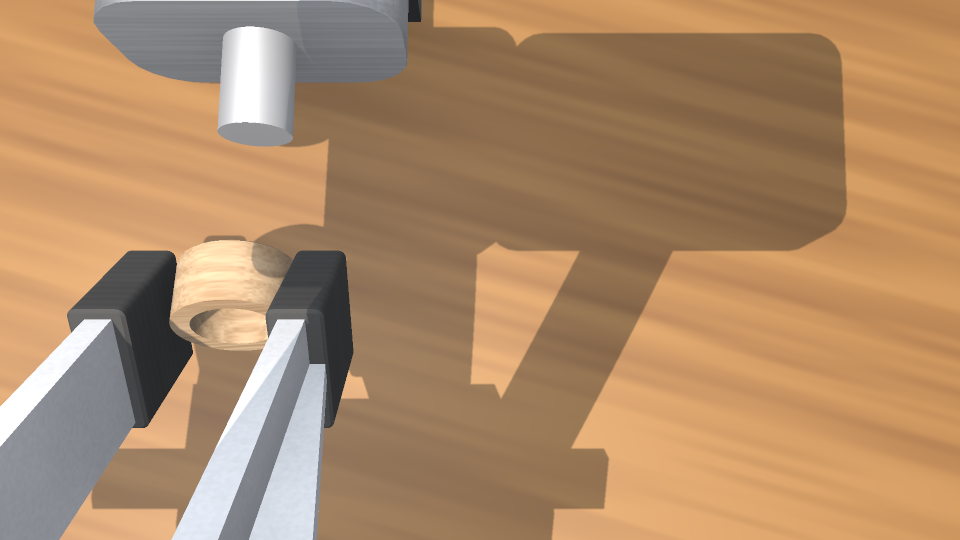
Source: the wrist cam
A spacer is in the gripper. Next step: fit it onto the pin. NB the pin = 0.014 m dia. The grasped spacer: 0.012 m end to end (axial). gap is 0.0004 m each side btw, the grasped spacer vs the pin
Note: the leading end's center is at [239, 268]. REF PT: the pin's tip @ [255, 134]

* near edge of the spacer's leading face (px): [241, 239]
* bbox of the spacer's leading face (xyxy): [177, 238, 298, 295]
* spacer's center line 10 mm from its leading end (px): [234, 318]
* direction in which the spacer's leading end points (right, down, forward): [-0.07, -0.88, 0.48]
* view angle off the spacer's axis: 62 deg
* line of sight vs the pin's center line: 71 deg
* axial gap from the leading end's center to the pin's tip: 26.8 mm
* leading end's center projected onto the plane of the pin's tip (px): [246, 127]
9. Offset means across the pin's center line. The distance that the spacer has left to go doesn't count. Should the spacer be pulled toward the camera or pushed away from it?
pushed
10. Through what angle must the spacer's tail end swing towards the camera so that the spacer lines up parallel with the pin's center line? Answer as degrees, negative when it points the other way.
-19
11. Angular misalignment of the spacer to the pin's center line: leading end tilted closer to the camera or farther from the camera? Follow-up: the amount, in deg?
farther, 19 deg
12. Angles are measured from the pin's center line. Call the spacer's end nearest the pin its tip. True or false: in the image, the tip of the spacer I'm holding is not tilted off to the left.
True
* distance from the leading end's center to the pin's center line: 4.0 mm
